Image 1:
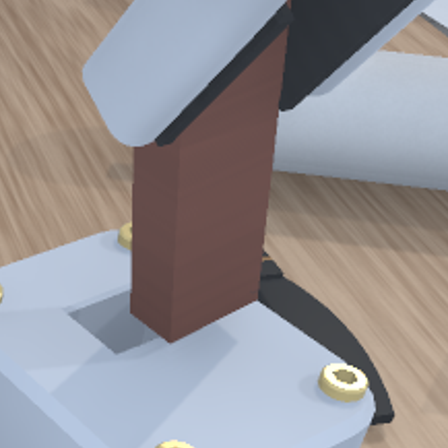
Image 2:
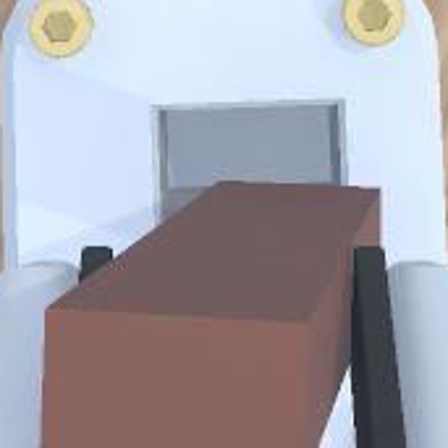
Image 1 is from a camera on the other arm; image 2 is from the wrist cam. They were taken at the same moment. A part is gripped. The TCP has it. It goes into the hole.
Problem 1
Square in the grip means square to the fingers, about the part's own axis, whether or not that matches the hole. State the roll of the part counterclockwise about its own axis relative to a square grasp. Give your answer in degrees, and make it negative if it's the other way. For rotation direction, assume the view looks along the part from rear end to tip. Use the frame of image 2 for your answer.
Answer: -1

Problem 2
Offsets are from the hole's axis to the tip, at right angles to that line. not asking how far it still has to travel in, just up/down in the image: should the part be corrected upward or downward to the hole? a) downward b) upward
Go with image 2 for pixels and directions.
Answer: b

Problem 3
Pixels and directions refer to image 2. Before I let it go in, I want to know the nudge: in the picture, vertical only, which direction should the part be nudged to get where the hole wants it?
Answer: Up

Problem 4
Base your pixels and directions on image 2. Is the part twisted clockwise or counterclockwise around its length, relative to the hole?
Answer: clockwise

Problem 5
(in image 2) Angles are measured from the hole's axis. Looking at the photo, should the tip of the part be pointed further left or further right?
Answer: It should be pointed further left.

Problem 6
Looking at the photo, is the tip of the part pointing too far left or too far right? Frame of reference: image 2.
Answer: It's pointing too far right.

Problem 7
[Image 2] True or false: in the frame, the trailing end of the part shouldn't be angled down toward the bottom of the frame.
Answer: False

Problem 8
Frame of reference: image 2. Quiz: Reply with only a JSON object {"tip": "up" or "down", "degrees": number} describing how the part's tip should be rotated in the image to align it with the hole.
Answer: {"tip": "up", "degrees": 4}

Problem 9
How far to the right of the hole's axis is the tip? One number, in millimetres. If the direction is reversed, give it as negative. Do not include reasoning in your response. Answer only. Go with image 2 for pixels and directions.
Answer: 4

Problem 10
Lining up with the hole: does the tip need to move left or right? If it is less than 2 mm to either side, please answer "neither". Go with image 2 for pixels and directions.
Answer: left
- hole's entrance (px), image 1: (138, 311)
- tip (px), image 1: (193, 306)
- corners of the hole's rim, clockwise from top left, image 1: (67, 310), (157, 275), (209, 313), (117, 350)
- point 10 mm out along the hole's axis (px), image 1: (154, 243)
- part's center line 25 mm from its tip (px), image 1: (205, 122)
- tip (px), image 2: (299, 230)
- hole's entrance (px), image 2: (250, 164)
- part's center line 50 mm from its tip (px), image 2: (184, 378)
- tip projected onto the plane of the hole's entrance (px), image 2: (297, 223)
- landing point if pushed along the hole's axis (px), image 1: (188, 323)
